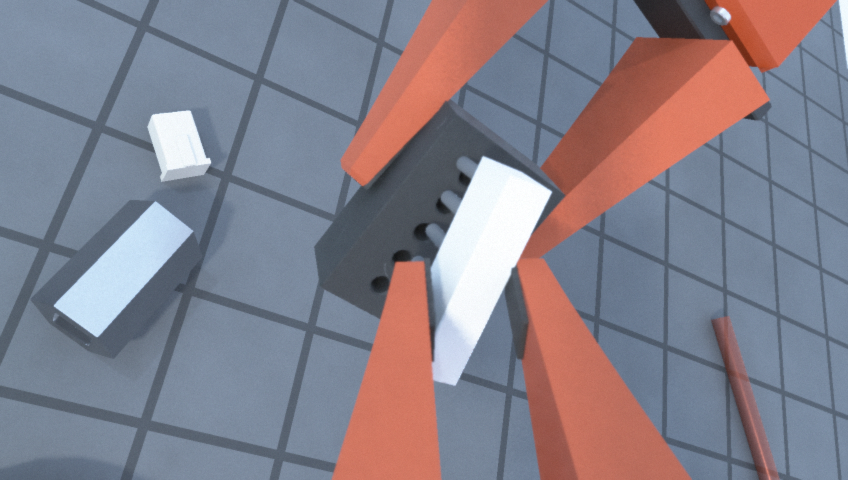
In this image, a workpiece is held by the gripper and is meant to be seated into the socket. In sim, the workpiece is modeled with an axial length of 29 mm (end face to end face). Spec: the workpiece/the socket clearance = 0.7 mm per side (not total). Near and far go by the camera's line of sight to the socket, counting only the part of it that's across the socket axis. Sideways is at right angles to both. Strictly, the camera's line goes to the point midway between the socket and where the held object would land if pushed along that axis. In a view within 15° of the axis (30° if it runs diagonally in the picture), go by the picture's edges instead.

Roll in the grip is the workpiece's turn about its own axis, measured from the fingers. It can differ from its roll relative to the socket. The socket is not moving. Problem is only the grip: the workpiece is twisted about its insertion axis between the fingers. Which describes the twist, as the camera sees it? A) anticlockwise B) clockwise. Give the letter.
B

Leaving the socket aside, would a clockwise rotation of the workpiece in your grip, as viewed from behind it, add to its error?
Yes

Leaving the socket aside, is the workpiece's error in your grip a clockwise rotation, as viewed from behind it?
Yes

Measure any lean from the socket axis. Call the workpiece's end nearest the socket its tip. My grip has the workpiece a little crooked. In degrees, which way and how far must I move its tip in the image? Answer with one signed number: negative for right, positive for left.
-7°

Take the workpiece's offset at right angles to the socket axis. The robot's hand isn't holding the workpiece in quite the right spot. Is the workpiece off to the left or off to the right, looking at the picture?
It's off to the right.

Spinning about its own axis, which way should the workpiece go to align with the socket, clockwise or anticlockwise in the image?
It should go clockwise.

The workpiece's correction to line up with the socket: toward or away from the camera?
Away

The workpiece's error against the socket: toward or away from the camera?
Toward

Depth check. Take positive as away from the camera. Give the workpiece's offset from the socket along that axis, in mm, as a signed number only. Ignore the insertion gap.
-1

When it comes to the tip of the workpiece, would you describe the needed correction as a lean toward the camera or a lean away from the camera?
Toward
